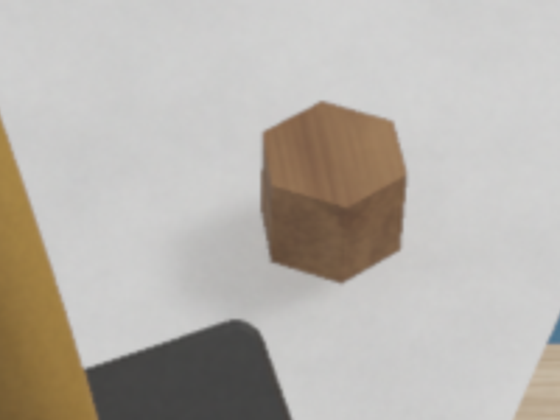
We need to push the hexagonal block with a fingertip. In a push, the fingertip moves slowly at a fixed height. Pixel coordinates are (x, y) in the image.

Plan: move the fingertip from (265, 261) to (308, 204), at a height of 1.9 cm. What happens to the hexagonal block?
It slides along with almost no turn.
